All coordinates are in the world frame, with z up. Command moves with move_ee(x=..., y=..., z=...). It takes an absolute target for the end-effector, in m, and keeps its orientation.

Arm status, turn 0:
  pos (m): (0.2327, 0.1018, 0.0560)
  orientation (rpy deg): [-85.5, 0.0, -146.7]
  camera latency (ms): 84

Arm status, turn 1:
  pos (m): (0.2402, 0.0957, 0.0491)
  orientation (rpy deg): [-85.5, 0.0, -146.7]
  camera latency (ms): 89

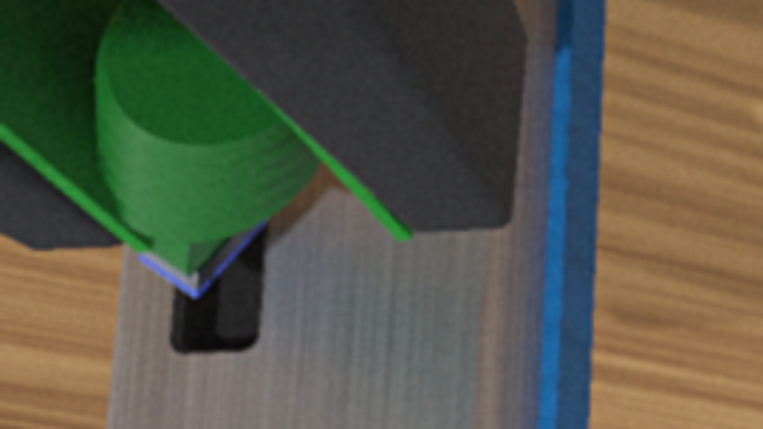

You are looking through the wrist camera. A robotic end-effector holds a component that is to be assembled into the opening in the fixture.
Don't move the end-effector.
move_ee(x=0.2402, y=0.0957, z=0.0491)
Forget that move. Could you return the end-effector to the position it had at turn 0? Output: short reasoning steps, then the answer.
Now at (0.2402, 0.0957, 0.0491)
Move by (-0.0075, 0.0061, 0.0069)
x: 0.2402 - 0.0075 = 0.2327
y: 0.0957 + 0.0061 = 0.1018
z: 0.0491 + 0.0069 = 0.0560
=> move_ee(x=0.2327, y=0.1018, z=0.0560)
